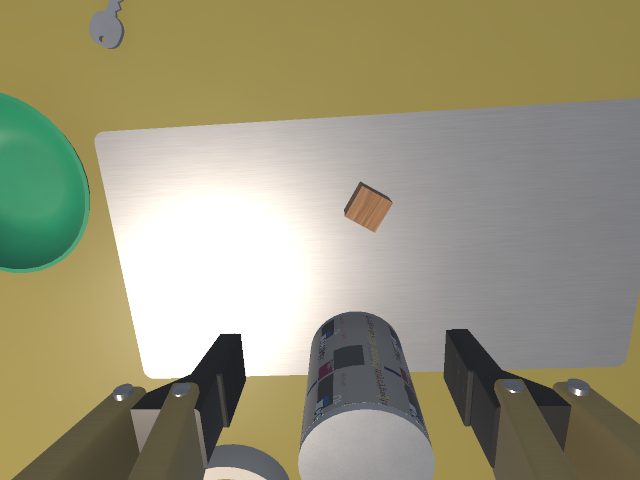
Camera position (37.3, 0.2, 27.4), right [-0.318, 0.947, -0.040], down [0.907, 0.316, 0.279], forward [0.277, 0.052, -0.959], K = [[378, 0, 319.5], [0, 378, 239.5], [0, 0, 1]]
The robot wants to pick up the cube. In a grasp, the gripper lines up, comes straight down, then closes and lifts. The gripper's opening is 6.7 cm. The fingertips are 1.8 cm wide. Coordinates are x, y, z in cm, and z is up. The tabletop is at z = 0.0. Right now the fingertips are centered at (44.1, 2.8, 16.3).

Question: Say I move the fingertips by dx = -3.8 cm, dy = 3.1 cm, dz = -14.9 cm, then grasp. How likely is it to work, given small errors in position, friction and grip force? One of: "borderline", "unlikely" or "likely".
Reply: unlikely

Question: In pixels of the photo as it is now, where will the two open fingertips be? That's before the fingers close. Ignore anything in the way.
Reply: (350, 201) and (448, 197)
